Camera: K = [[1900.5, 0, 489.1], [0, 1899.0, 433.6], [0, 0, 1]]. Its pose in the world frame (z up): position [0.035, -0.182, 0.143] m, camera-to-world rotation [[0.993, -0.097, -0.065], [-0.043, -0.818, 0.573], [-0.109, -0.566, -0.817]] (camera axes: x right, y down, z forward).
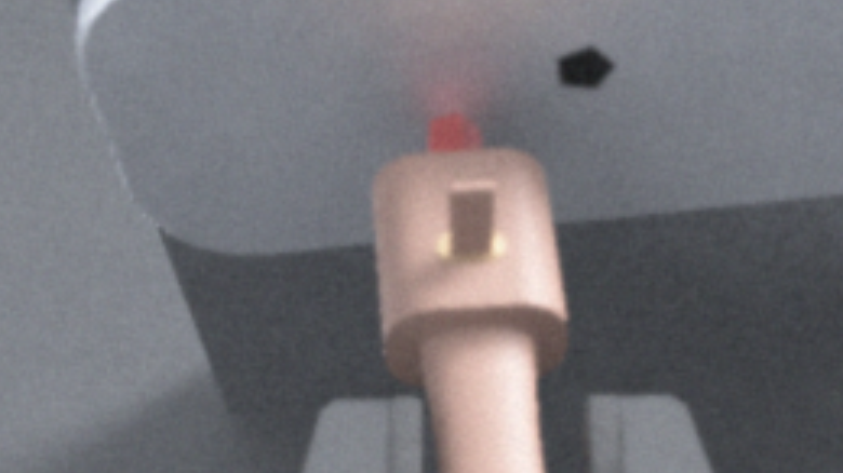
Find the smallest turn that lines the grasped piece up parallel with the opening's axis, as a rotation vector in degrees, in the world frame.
[0, 0, -3]

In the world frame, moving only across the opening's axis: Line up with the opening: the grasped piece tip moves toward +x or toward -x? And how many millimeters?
8.8 mm +x

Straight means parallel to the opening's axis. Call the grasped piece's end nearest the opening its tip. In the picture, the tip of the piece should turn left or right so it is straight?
right

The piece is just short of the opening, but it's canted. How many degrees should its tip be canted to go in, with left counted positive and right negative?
-3°

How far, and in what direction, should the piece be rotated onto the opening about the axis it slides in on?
7 degrees counterclockwise

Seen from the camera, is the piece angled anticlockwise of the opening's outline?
No

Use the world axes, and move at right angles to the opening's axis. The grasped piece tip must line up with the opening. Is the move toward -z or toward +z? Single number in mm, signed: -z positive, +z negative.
-3.9

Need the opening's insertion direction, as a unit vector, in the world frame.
[0.00, 1.00, 0.00]

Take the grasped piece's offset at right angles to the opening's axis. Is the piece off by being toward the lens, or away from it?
Away from the lens, 4.3 mm.

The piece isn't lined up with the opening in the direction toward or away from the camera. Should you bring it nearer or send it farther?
Nearer

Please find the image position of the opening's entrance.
(584,68)

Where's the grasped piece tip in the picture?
(451,130)

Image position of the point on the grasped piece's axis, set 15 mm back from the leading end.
(472,314)

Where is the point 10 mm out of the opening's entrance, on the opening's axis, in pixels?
(596,189)

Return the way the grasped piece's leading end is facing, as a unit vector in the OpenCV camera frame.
[-0.09, -0.81, 0.57]

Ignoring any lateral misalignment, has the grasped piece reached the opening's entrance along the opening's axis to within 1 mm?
Yes

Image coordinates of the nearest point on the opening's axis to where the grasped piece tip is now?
(584,71)

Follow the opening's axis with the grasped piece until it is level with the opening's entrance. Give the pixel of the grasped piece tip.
(451,127)
